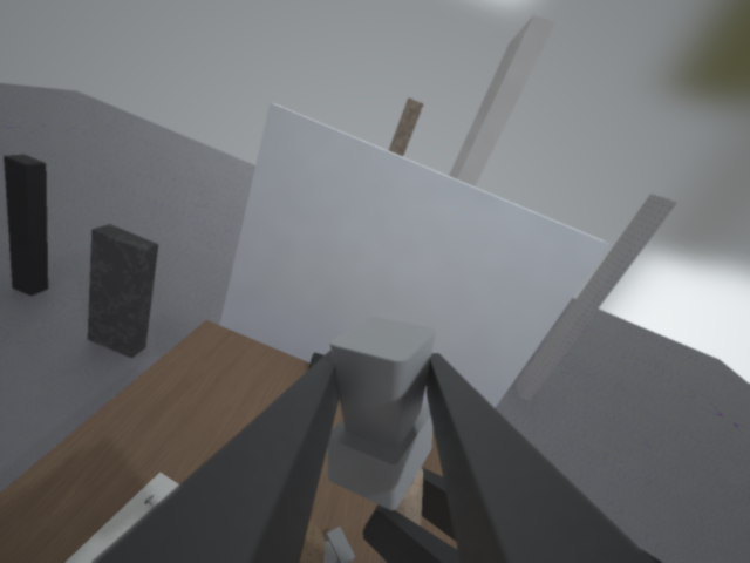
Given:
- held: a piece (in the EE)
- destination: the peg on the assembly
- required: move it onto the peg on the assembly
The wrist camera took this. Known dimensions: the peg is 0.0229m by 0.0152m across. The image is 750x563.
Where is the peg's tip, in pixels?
(402, 473)
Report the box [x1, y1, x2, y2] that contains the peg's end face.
[385, 458, 418, 489]
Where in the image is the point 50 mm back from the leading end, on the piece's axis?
(384, 337)
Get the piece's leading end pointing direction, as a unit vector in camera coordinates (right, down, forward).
[-0.01, 0.97, 0.24]
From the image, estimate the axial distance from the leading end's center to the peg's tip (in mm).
12 mm
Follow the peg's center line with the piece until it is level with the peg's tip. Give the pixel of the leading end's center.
(381, 490)
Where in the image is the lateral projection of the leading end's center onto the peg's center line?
(403, 446)
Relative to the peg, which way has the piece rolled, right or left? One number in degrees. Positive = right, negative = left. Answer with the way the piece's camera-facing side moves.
-9
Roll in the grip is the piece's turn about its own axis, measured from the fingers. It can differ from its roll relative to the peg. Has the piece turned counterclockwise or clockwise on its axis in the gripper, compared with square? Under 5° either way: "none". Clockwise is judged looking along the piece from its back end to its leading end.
Clockwise
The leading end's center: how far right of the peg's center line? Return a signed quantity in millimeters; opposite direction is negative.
-8
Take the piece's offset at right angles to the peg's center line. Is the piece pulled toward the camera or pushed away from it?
pulled
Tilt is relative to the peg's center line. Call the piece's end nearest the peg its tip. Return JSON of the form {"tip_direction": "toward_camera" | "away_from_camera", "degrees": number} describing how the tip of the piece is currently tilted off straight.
{"tip_direction": "away_from_camera", "degrees": 3}
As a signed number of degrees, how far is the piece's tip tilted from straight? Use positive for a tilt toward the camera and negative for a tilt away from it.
-3°
